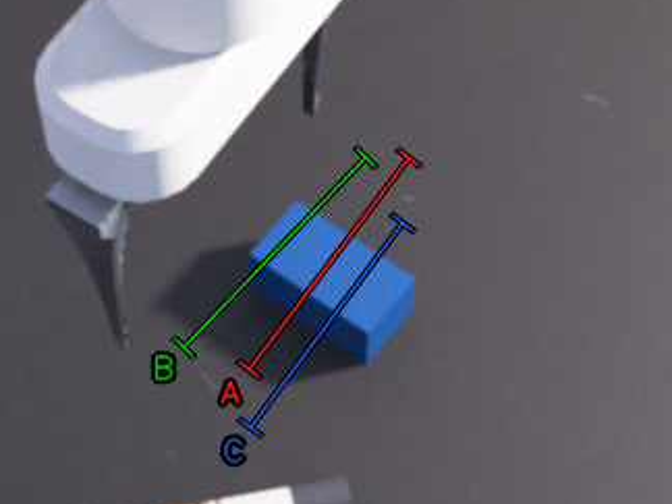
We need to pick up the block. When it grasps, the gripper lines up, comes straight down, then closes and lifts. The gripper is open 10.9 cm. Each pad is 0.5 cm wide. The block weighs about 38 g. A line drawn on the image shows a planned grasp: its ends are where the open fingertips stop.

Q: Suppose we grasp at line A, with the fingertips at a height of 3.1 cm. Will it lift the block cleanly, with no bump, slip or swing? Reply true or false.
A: false
